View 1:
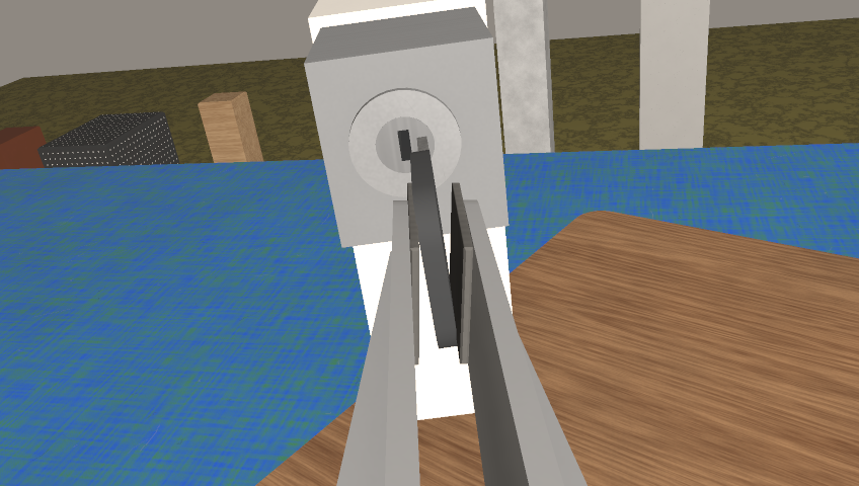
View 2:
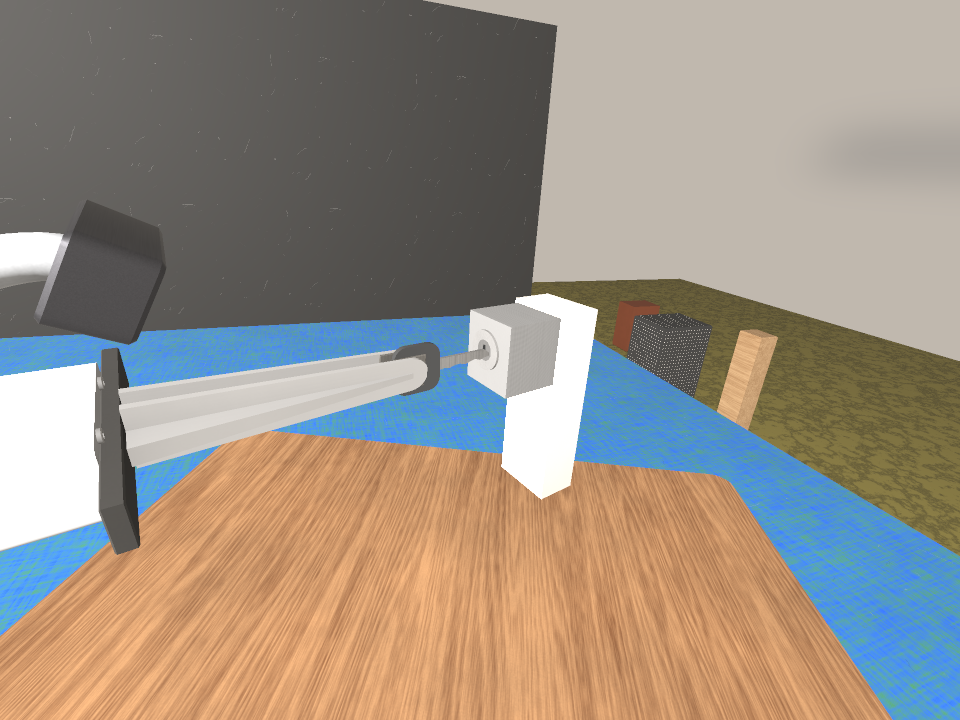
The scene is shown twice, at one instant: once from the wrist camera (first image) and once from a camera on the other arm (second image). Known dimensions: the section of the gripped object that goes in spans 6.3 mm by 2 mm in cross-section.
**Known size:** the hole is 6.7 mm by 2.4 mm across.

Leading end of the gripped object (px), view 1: (423, 146)
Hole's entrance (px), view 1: (405, 145)
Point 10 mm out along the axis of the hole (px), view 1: (405, 162)
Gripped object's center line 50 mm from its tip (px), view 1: (435, 261)
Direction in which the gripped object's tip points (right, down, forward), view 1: [-0.04, -0.46, 0.89]
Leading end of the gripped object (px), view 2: (487, 353)
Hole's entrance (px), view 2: (484, 350)
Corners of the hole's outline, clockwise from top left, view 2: (483, 344), (485, 345), (485, 356), (482, 354)
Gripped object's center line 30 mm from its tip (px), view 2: (442, 363)
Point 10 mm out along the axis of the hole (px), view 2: (469, 353)
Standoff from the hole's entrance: 0.0002 m
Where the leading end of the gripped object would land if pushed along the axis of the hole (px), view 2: (488, 353)
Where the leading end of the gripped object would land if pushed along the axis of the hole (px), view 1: (423, 146)
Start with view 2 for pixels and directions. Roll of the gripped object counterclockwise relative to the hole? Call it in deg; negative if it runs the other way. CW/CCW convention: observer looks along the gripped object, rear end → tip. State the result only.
1
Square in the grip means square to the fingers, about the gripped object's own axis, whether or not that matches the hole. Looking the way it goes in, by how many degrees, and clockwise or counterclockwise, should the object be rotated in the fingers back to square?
It should be rotated 9° clockwise back to square.
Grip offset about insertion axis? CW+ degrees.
-9°
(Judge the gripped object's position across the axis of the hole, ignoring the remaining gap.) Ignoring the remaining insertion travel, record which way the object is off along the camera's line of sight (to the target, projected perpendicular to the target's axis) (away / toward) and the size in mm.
Toward, 3.1 mm
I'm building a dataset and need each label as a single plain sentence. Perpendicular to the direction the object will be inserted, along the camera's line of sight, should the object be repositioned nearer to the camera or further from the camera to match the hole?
It should be repositioned further from the camera.
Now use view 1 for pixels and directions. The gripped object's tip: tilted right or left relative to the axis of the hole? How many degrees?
0 degrees
